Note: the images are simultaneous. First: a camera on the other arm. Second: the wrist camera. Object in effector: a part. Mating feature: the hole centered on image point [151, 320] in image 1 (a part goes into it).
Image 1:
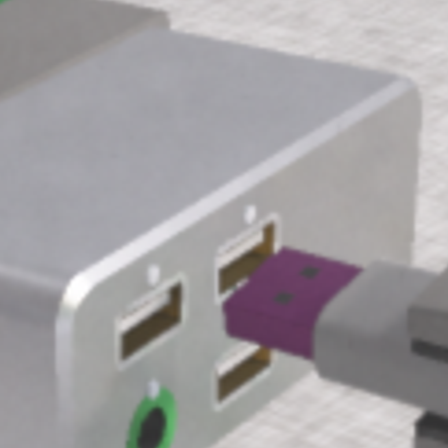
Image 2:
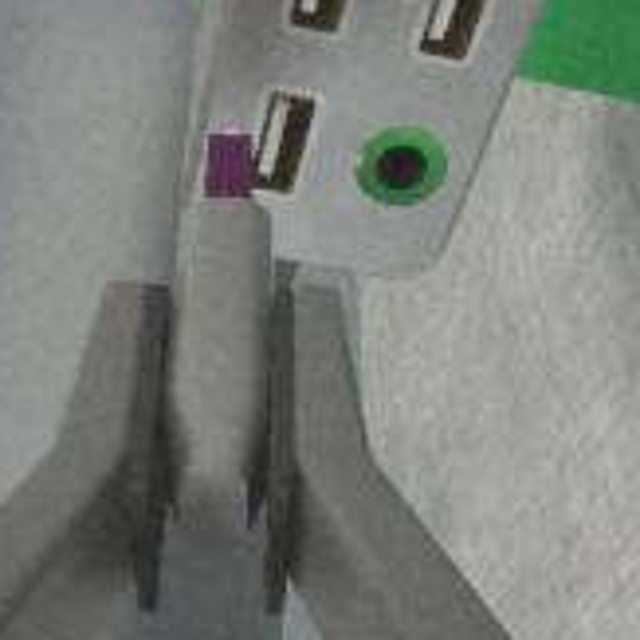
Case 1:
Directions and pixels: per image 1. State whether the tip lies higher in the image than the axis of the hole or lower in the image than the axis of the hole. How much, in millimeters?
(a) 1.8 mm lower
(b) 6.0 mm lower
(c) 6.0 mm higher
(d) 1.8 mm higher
c
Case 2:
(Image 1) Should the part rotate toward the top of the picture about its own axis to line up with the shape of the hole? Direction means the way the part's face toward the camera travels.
yes
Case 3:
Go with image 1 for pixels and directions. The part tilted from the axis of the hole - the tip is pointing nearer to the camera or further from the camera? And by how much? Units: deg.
2 degrees further
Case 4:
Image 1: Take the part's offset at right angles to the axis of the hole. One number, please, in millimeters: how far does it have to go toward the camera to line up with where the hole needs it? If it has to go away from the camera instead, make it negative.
-1.1 mm
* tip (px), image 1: (253, 290)
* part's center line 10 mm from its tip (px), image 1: (332, 312)
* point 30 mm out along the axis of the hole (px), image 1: (392, 385)
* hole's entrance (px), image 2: (281, 144)
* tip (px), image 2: (231, 182)
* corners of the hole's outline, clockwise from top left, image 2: (271, 90), (318, 99), (291, 195), (247, 186)
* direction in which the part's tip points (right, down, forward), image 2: [0.01, -0.70, 0.72]
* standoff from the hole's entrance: 11.8 mm
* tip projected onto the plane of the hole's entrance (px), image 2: (234, 120)
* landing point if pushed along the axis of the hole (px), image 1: (160, 266)
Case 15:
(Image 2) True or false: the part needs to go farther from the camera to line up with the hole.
True
